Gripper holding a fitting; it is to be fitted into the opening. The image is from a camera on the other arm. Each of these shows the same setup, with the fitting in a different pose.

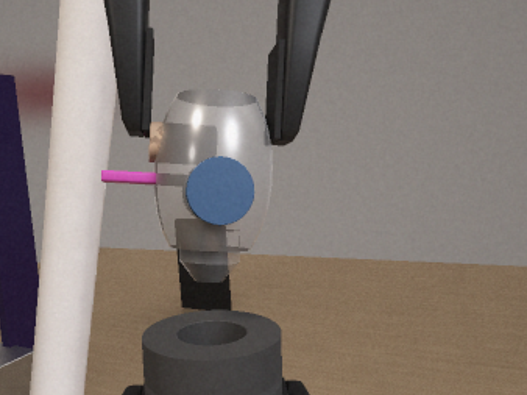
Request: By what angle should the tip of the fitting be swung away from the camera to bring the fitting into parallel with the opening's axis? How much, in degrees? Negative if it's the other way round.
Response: 6
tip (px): [208, 280]
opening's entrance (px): [211, 331]
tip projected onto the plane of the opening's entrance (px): [210, 325]
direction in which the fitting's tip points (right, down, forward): [-0.05, 1.00, 0.01]

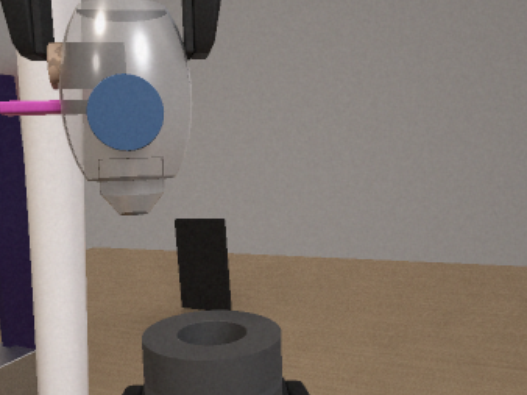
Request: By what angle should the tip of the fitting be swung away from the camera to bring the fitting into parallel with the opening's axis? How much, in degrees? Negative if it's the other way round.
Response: 0
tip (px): [134, 213]
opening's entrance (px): [211, 331]
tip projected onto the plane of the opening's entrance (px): [140, 336]
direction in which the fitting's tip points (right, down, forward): [0.03, 0.99, 0.13]

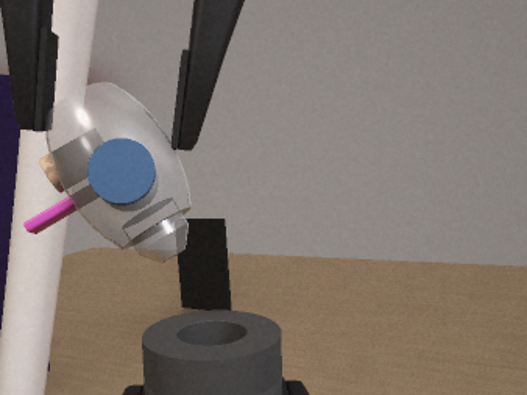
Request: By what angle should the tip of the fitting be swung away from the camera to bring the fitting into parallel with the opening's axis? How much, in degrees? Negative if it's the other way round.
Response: 13
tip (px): [173, 255]
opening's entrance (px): [211, 331]
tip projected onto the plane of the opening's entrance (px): [177, 322]
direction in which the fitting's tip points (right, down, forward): [0.53, 0.85, -0.06]

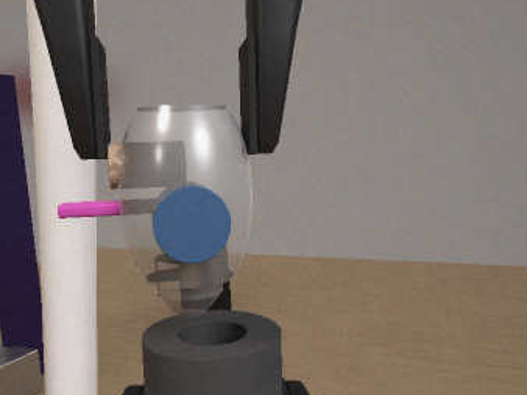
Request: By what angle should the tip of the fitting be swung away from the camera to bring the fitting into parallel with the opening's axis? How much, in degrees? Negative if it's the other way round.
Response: 0
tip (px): [190, 311]
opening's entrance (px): [211, 331]
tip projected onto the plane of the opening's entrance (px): [192, 343]
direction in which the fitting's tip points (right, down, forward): [0.03, 0.99, 0.13]

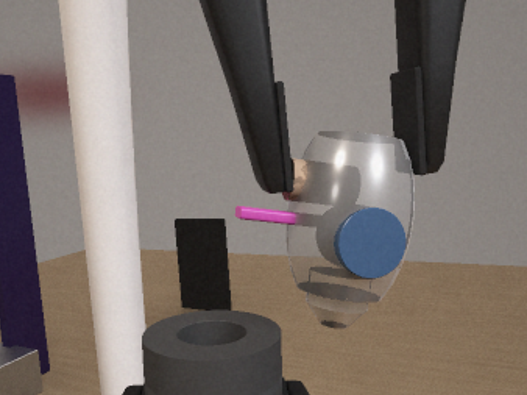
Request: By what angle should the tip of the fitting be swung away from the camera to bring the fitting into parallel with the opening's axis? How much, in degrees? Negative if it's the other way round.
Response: 4
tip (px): [333, 324]
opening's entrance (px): [211, 331]
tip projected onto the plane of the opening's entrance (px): [333, 327]
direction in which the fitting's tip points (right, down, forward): [-0.12, 0.99, 0.06]

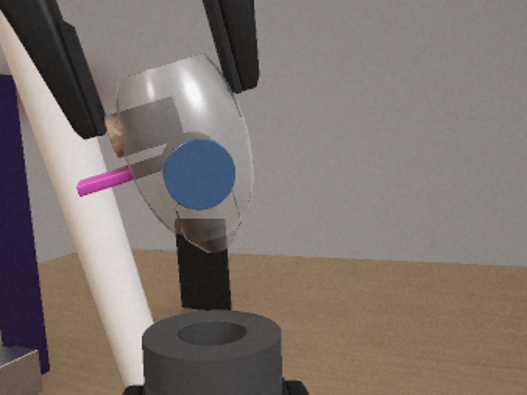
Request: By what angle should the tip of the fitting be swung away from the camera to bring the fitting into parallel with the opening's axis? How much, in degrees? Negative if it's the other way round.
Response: -10
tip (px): [218, 246]
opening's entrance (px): [211, 331]
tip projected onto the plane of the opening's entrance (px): [221, 322]
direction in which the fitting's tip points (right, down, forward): [0.28, 0.92, 0.29]

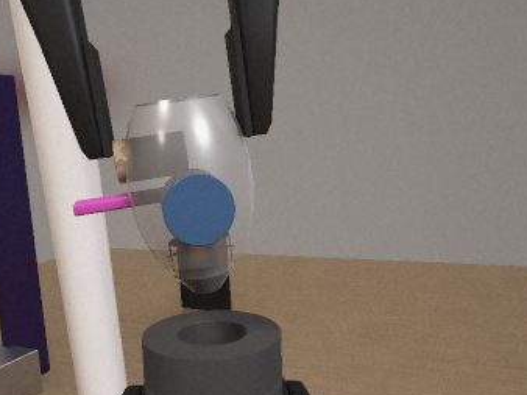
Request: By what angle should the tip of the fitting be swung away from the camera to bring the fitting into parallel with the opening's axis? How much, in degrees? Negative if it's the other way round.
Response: -3
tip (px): [206, 288]
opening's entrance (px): [211, 331]
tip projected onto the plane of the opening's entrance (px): [208, 328]
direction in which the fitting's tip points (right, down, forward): [0.14, 0.97, 0.19]
